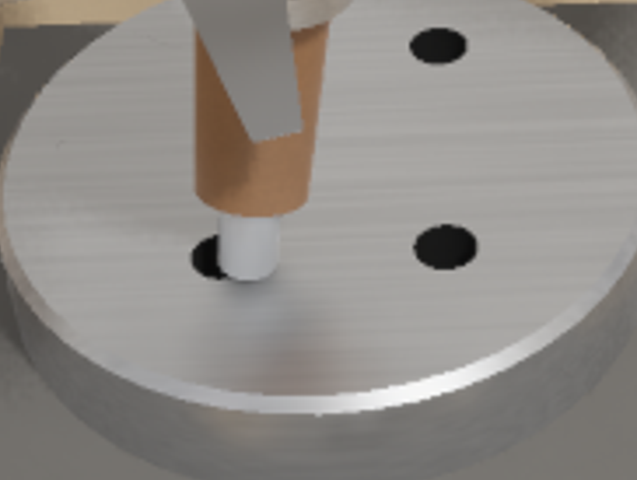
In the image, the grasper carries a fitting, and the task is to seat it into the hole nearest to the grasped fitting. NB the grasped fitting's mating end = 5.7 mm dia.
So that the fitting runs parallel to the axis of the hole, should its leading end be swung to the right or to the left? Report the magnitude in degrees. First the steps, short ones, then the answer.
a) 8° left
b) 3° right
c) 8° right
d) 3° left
Leading end at [247, 261]
10 mm back along its center line: [252, 181]
If it were straight, that would be at [237, 184]
The difference has a component of 15.5 px to the right
At about 10.89 px/mm, that's 15.5 / 10.89 = 1.4 mm
Its back end leans asin(1.4 / 10) = 8° that way, so its leading end points to the left
Answer: c
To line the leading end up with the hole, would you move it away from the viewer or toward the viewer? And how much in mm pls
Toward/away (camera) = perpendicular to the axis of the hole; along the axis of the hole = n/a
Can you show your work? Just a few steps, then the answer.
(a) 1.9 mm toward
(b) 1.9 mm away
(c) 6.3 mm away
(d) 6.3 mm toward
Leading end at [247, 261], hole at [223, 256]
Gap along the axis ≈ 0.7 mm
Pushed straight in, it lands at [248, 267]
Its miss has a component of 14.1 px toward the viewer
Scale that way ≈ 7.29 px/mm
Offset = 14.1 / 7.29 = 1.9 mm
Answer: b
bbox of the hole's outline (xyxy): [190, 233, 255, 279]
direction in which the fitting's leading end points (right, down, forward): [-0.11, 0.76, 0.64]
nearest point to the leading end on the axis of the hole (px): [222, 251]
